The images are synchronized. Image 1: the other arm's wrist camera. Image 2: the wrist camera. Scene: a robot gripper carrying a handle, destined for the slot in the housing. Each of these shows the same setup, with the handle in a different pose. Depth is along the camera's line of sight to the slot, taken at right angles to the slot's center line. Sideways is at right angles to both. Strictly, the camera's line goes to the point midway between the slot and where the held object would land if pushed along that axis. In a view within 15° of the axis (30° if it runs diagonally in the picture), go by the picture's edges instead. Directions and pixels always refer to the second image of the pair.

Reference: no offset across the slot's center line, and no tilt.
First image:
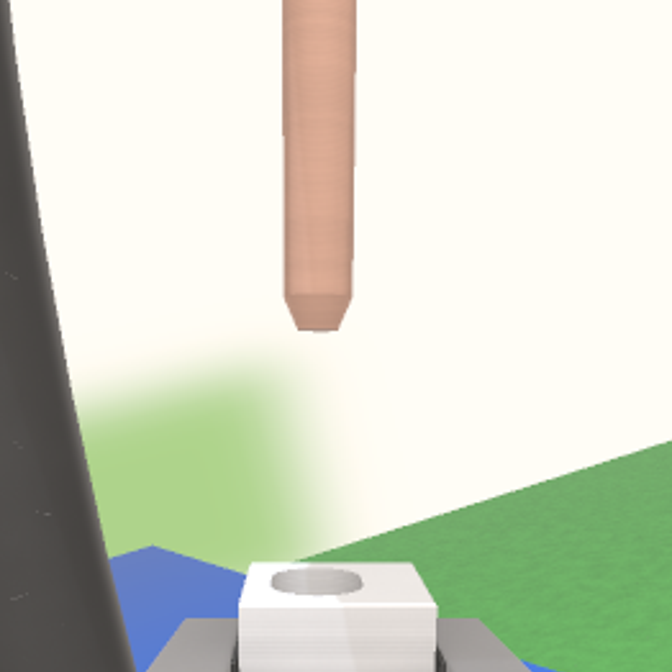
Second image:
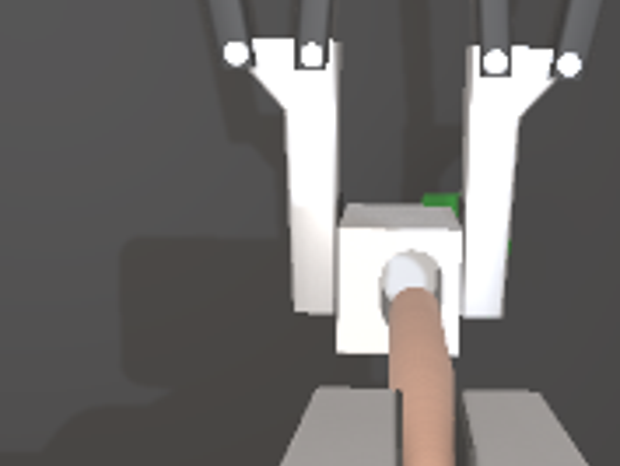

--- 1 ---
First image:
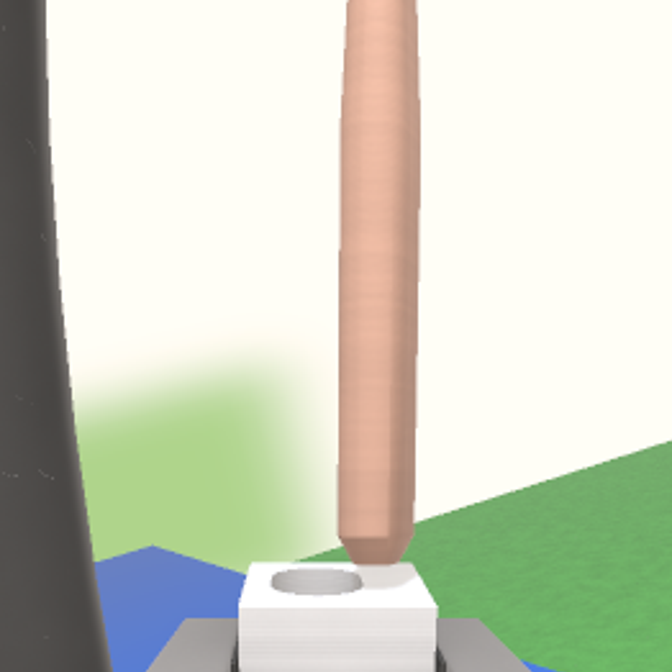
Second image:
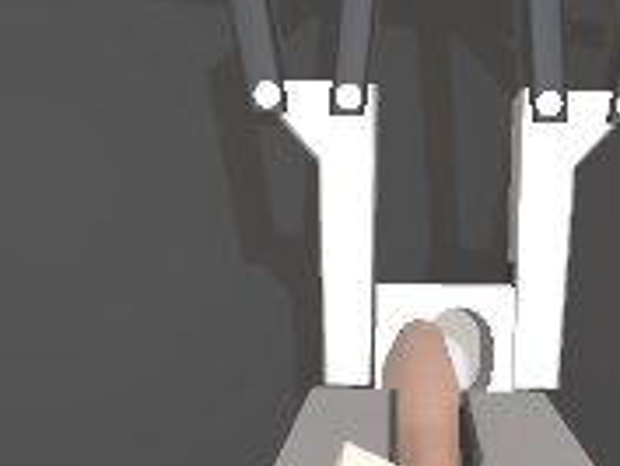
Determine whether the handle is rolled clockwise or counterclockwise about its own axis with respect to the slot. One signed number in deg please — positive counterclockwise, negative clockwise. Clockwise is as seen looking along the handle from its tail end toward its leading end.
-25
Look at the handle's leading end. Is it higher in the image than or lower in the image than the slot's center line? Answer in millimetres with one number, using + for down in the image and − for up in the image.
-0.6
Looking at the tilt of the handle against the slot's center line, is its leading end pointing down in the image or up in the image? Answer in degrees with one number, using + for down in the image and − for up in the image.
-6
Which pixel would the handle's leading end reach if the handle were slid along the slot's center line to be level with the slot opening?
(413, 353)
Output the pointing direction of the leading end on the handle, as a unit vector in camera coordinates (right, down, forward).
[-0.06, -0.16, 0.99]
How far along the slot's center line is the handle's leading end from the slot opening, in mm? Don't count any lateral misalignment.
2.7 mm

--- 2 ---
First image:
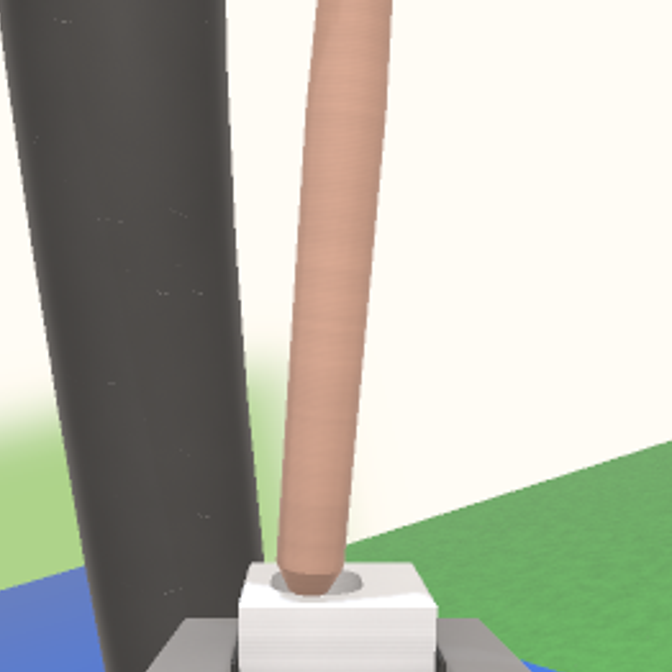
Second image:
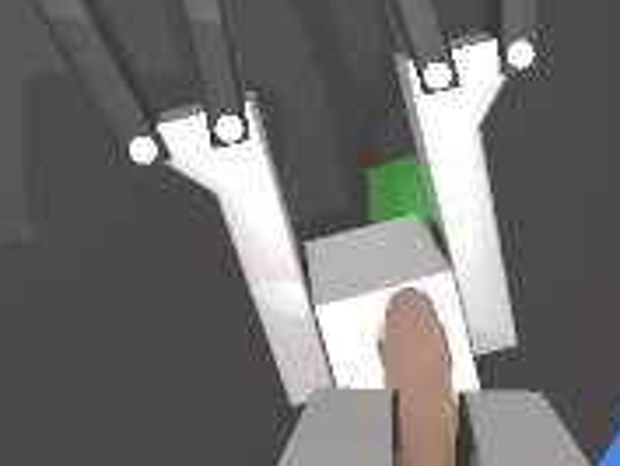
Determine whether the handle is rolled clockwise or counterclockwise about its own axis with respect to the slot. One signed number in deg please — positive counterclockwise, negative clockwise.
-1
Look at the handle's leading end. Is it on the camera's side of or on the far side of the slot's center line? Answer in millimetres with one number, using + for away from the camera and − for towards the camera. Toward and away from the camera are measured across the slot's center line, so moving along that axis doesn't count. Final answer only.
-5.8
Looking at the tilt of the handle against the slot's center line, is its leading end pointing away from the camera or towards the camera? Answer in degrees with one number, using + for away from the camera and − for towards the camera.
7
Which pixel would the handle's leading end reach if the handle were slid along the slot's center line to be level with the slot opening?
(413, 321)
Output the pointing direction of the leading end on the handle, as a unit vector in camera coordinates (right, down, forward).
[-0.05, -0.22, 0.97]
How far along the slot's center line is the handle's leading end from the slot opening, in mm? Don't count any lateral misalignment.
0.7 mm

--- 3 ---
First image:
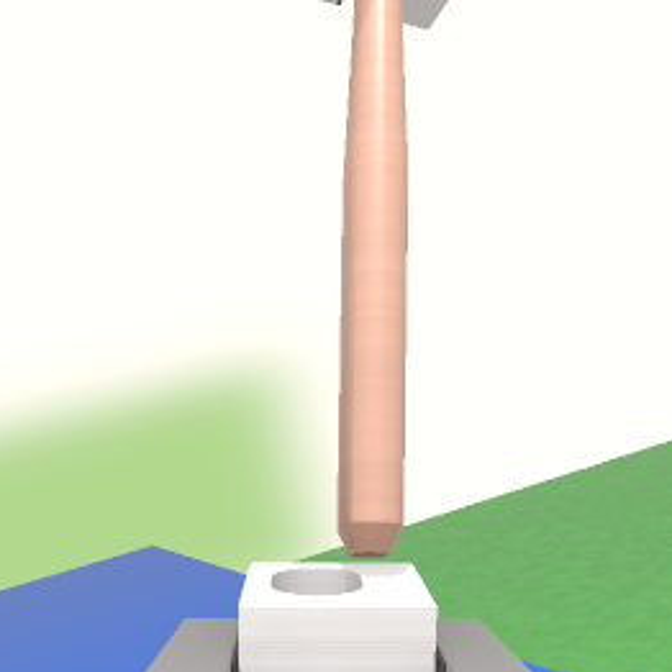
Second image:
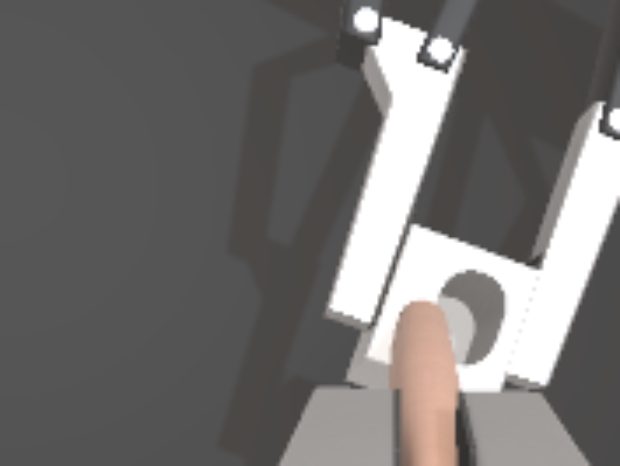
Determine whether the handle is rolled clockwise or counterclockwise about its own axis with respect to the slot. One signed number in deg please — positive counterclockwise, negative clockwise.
7
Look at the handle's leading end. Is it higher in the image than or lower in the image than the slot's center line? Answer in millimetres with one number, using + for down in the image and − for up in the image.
3.6
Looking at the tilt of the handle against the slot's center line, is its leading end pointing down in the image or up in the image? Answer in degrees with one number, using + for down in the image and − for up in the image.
-16
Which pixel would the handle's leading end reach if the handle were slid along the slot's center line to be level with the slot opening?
(416, 336)
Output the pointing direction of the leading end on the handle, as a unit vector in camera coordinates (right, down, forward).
[-0.05, -0.20, 0.98]
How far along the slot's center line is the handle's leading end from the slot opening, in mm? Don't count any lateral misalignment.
2.5 mm
